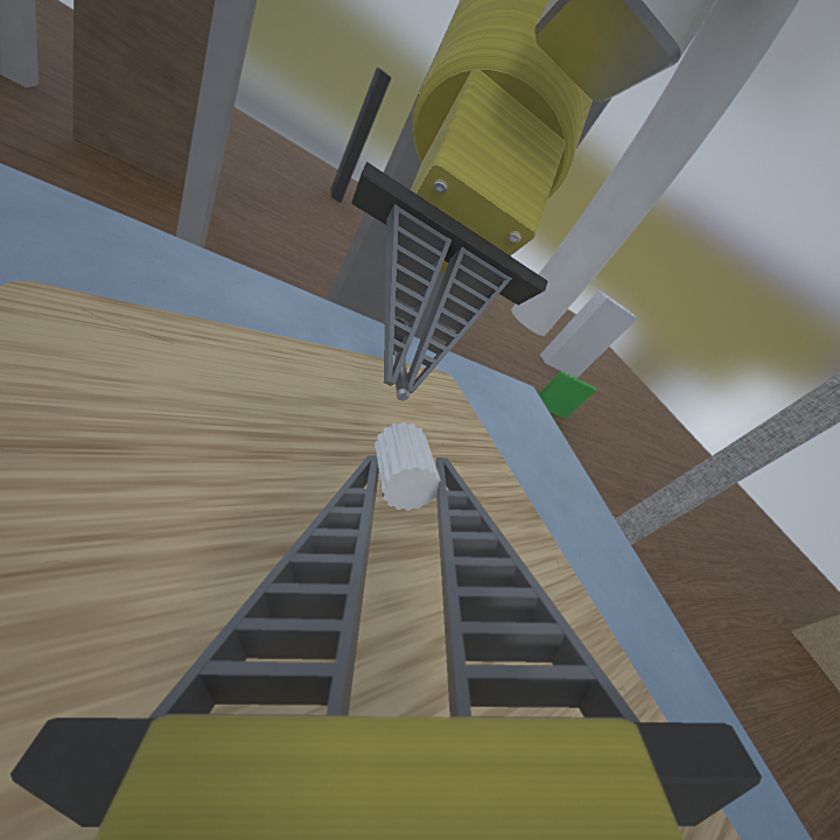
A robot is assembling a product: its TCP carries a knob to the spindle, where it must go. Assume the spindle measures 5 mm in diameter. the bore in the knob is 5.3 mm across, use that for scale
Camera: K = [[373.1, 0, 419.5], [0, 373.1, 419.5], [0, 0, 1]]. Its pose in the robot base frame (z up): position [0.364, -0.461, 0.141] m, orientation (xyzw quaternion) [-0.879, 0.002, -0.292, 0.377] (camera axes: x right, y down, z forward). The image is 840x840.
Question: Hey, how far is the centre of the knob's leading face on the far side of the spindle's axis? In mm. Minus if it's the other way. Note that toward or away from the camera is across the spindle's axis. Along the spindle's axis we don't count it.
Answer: +1

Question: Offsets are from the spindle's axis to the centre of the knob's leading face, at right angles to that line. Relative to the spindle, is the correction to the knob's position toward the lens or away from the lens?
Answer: Toward the lens

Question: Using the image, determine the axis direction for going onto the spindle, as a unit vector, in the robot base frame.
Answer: [0.25, 0.96, -0.14]

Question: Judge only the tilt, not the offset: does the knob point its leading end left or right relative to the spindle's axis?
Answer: Left

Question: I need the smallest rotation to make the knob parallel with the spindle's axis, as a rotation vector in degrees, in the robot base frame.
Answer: [1, -1, -7]

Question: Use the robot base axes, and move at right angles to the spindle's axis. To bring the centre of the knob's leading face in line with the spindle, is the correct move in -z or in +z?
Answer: +z

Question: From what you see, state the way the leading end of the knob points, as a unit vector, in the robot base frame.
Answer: [0.14, 0.98, -0.16]
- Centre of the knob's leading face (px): [400, 443]
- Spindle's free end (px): [403, 396]
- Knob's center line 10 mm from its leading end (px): [406, 465]
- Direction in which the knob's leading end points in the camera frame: [-0.19, -0.56, 0.80]
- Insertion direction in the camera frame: [-0.08, -0.54, 0.84]
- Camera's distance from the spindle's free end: 13.5 cm
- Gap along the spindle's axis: 27 mm
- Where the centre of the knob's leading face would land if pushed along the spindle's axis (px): [398, 398]
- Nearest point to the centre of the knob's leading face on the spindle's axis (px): [406, 440]
